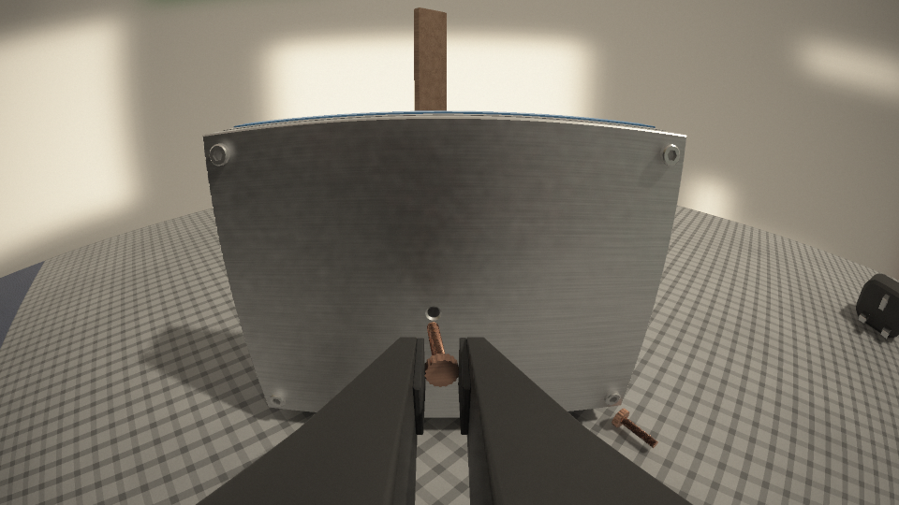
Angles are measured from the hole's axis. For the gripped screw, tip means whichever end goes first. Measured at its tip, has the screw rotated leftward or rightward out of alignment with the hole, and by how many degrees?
Leftward, 7°

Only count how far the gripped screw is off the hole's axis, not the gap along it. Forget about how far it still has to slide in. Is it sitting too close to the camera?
Yes

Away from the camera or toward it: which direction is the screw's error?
Toward the camera.

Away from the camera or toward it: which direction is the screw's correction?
Away from the camera.

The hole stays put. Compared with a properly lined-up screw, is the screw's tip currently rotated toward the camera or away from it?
The tip is rotated 2° away from the camera.
